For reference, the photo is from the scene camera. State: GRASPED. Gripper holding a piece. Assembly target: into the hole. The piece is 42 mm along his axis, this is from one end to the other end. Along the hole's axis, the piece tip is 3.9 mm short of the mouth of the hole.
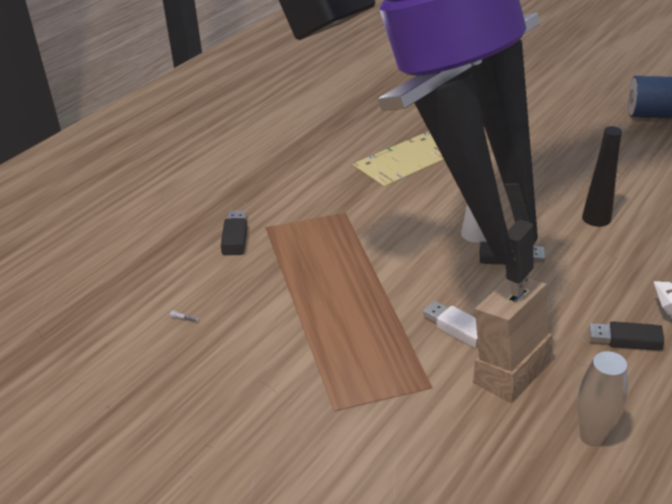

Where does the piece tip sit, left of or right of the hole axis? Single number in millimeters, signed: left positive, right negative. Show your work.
Leading end at [520, 289], hole at [518, 295]
Gap along the axis ≈ 3.9 mm
Pushed straight in, it lands at [520, 295]
Its miss has a component of 2.6 px right
Scale that way ≈ 1.87 px/mm
Offset = 2.6 / 1.87 = 1.4 mm
So: -1.4
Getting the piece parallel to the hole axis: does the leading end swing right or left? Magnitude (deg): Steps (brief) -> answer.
Leading end at [520, 289]
30 mm back along its center line: [519, 248]
If it were straight, that would be at [517, 241]
The difference has a component of 1.0 px right
At about 1.96 px/mm, that's 1.0 / 1.96 = 0.5 mm
Its rear end leans asin(0.5 / 30) = 1° that way, so its leading end points left
So: 1° right
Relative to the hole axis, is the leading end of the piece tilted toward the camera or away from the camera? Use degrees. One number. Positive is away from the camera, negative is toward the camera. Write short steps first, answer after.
If it were straight, the piece would be seen about 56° from end-on
It's seen about 45° from end-on
Its rear end leans 56 - 45 = 11° toward the camera, so its leading end points away from the camera
So: 11
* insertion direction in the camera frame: [0.13, 0.80, 0.58]
